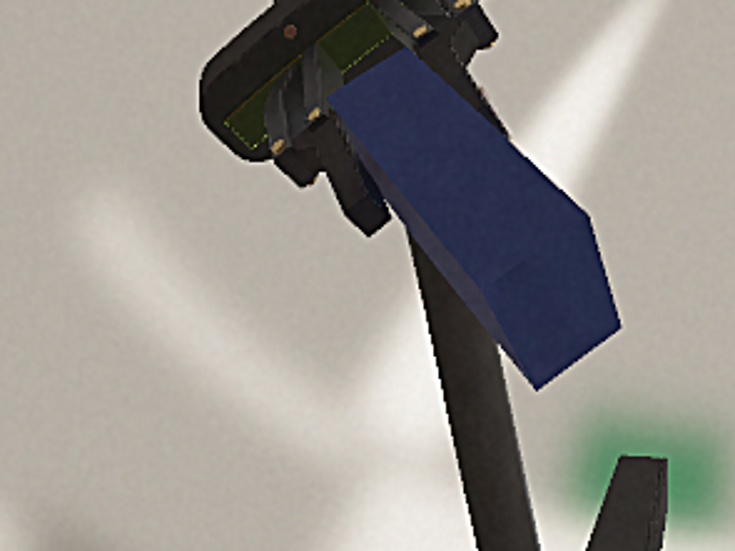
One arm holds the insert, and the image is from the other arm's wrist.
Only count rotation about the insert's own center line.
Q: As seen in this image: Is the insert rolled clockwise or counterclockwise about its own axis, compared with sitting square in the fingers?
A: clockwise

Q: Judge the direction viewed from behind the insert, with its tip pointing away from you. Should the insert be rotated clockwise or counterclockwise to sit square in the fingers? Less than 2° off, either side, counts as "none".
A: clockwise

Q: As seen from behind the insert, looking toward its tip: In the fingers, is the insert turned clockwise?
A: no
